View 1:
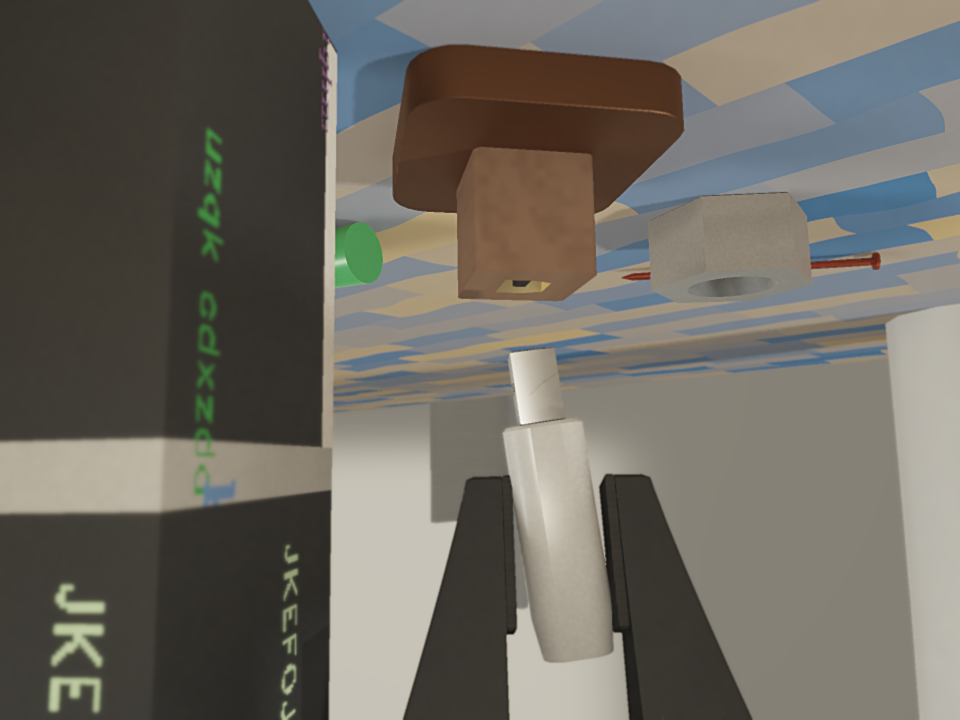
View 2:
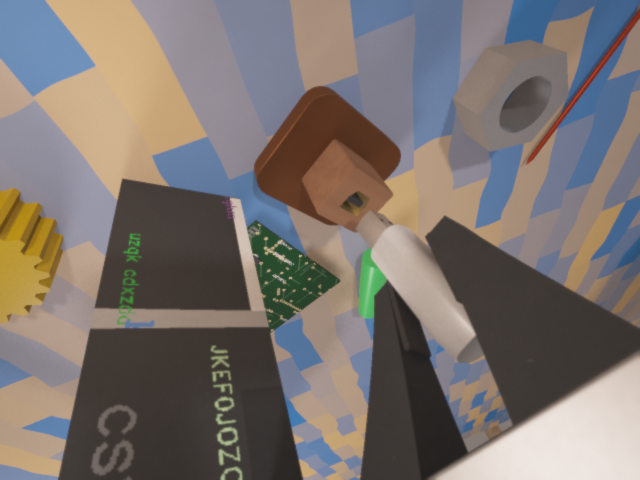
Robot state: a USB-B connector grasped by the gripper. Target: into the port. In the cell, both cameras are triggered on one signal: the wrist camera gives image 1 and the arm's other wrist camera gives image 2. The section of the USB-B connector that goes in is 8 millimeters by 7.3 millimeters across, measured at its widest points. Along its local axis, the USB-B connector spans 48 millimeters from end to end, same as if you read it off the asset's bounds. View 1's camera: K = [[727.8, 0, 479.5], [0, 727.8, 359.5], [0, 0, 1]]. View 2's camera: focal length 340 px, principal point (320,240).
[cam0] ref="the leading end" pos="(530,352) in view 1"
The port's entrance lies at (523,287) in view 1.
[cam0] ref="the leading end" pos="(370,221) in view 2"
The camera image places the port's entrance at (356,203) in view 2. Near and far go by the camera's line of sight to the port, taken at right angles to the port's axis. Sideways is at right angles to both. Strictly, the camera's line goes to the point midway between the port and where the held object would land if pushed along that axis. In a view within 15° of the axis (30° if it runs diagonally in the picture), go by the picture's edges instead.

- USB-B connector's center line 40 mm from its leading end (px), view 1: (569,598)
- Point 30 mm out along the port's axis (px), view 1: (527,466)
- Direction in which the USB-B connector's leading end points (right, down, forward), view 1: [-0.14, -0.98, 0.14]
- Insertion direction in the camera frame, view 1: [-0.02, -0.99, 0.14]
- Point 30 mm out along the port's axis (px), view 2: (396,267)
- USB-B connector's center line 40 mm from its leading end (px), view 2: (454,315)
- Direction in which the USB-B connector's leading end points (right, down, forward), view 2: [-0.35, -0.56, 0.75]
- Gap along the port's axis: 11.2 mm
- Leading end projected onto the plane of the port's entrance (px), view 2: (357,201)
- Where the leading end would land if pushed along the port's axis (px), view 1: (528,286)
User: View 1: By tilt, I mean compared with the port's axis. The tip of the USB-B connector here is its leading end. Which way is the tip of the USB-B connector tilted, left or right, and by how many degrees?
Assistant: Left, 7 degrees
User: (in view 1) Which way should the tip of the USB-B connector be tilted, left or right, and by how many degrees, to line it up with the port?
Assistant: Right, 7 degrees
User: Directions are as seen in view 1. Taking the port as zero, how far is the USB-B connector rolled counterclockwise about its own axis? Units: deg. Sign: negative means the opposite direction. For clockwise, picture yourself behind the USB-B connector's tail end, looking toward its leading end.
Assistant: 10
